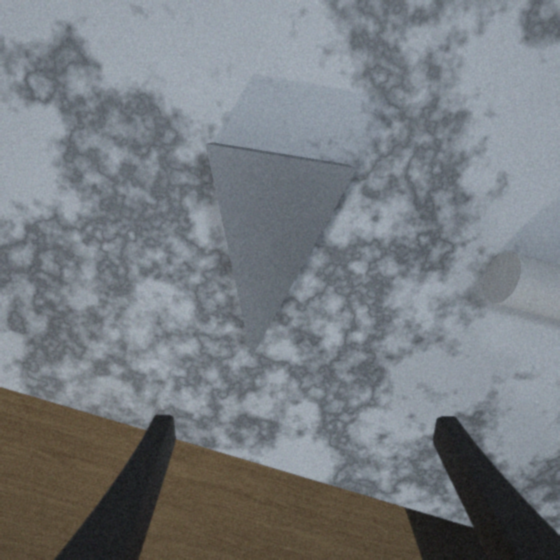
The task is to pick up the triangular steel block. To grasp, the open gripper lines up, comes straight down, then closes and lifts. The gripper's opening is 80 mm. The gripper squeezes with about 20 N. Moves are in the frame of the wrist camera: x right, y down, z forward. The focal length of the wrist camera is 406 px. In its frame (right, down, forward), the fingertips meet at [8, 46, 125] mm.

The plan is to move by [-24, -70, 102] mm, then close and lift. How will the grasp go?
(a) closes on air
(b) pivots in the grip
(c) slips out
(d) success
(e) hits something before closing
d

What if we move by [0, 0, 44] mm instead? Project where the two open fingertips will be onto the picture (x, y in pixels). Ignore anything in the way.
[202, 389] and [394, 390]

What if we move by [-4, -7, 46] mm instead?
[194, 370] and [384, 371]

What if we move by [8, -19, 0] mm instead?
[202, 366] and [461, 368]
